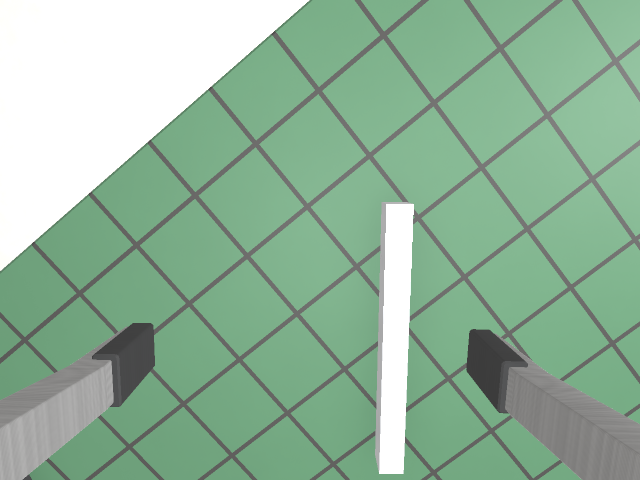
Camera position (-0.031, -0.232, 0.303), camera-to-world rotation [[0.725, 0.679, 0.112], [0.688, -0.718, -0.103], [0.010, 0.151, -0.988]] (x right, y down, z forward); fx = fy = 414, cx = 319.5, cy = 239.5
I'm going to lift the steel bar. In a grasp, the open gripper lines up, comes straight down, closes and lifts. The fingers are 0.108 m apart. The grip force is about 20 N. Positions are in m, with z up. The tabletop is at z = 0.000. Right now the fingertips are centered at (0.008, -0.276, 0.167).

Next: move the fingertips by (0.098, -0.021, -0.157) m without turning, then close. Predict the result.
It's held firmly, and lifts cleanly.
